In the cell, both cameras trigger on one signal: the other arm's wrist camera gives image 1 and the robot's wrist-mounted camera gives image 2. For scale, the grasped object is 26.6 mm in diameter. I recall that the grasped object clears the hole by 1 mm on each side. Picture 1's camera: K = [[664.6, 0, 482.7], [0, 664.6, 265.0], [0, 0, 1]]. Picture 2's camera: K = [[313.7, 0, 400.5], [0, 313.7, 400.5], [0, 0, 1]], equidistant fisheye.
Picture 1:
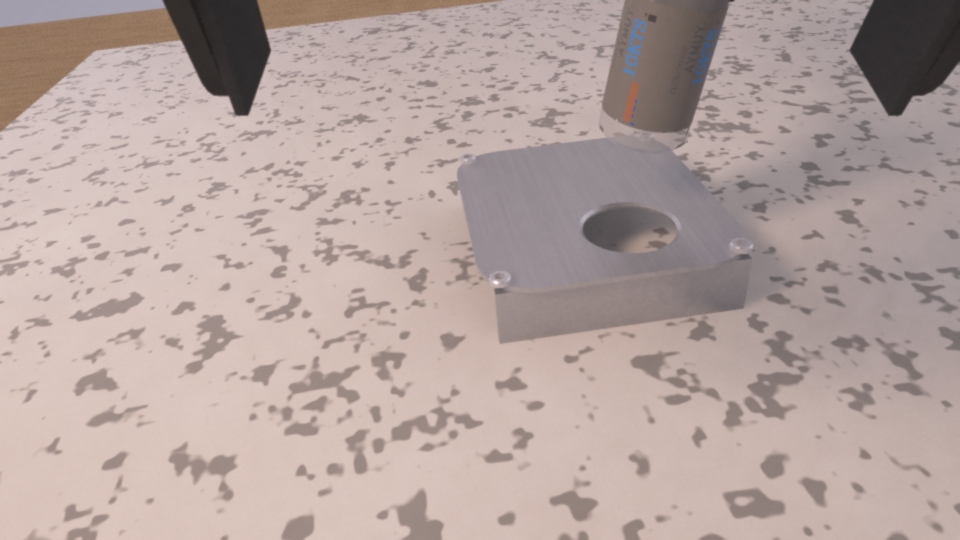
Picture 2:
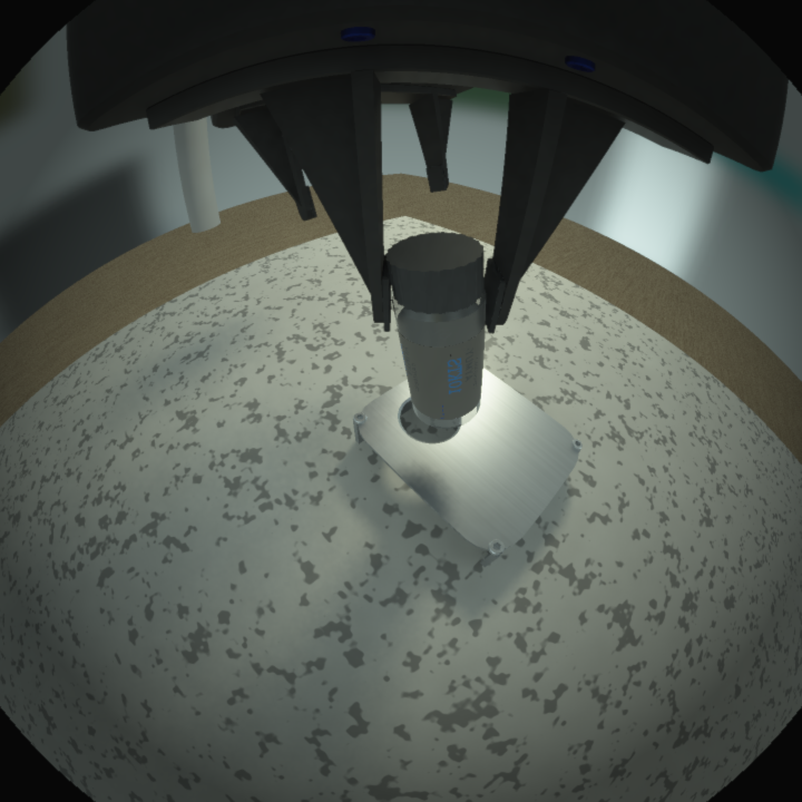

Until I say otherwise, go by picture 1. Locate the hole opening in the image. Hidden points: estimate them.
(629, 226)
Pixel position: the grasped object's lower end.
(640, 135)
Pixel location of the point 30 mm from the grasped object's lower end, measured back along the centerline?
(666, 36)
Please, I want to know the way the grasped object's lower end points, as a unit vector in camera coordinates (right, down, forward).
[-0.10, 0.79, 0.61]
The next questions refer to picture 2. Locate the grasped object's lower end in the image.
(446, 403)
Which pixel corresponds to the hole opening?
(430, 416)
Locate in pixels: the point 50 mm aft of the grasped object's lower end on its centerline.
(438, 292)
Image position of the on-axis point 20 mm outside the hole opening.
(435, 387)
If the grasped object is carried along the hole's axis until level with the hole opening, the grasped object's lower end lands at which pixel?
(438, 438)
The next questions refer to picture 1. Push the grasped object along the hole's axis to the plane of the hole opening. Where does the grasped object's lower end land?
(636, 206)
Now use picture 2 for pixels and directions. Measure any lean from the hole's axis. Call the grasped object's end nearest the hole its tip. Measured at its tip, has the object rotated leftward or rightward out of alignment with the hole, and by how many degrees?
Rightward, 10°
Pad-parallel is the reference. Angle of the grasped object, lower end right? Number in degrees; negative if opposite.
+9
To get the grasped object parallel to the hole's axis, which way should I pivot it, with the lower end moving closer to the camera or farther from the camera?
Closer
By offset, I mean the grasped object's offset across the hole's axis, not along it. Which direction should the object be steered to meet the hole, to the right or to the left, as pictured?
It should be steered to the left.
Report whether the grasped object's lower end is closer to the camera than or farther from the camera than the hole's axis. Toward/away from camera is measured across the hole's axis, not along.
Closer
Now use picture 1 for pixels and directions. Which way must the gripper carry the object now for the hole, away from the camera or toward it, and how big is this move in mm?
Toward the camera, 12.7 mm.
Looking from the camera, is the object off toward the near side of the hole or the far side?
Far side
